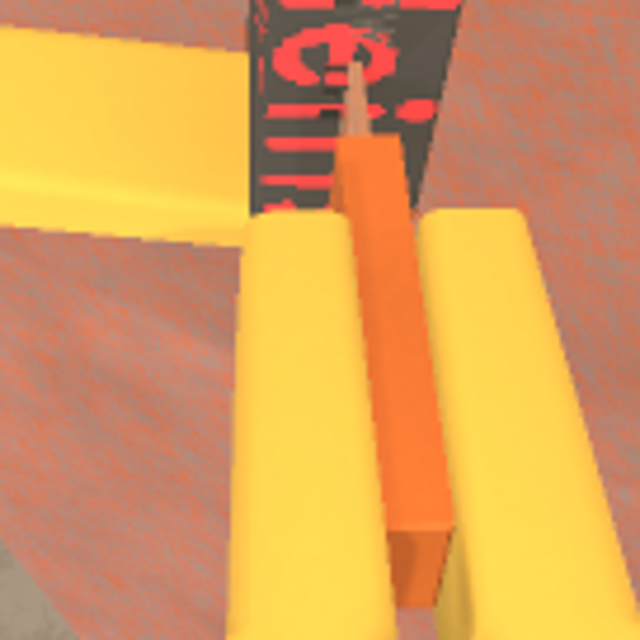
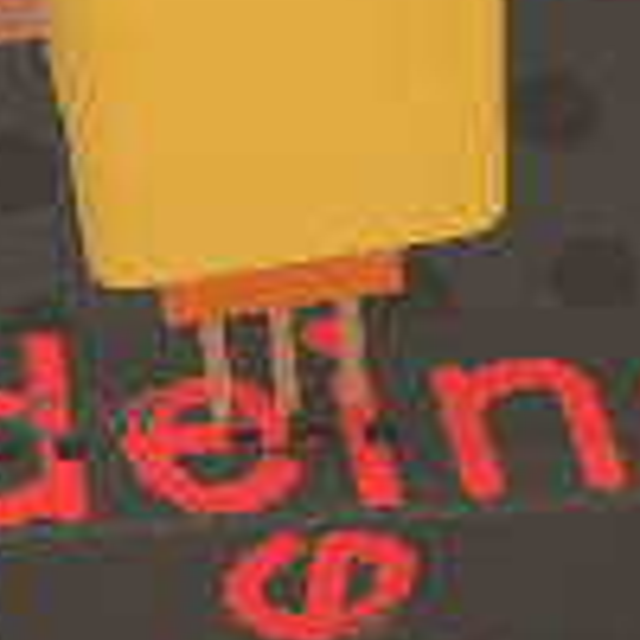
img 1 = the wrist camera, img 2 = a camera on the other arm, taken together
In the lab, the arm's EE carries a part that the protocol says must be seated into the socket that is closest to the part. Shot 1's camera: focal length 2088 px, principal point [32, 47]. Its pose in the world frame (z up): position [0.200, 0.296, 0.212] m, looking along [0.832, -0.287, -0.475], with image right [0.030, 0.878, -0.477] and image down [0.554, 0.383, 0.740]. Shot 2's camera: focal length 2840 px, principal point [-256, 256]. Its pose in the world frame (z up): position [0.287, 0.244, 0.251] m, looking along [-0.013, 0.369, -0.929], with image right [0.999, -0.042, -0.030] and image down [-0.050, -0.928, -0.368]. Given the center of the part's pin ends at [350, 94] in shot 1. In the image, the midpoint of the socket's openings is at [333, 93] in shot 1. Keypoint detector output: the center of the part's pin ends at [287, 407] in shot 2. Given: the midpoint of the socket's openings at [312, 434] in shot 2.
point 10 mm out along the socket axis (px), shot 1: [339, 240]
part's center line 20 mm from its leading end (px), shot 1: [386, 380]
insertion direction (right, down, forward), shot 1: [0.05, -0.83, 0.55]
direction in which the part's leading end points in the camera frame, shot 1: [0.00, -0.75, 0.67]
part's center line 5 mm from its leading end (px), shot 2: [278, 311]
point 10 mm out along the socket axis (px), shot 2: [337, 242]
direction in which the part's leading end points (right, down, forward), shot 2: [0.19, 0.75, 0.63]
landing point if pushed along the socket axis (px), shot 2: [286, 417]
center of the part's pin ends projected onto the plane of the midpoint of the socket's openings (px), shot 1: [350, 85]
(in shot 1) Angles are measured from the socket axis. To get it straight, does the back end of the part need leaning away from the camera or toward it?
Away from the camera
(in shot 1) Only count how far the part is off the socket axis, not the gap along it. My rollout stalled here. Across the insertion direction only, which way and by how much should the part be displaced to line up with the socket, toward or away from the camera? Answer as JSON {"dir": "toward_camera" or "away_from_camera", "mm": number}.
{"dir": "away_from_camera", "mm": 0.7}
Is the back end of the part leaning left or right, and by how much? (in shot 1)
Right, 3°
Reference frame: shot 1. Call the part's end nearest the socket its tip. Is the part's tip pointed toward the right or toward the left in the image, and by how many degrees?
Toward the left, 3°
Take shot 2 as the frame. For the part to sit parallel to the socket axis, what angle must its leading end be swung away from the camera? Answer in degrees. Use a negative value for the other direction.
1
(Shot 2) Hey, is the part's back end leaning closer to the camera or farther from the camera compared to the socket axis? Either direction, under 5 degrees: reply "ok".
ok
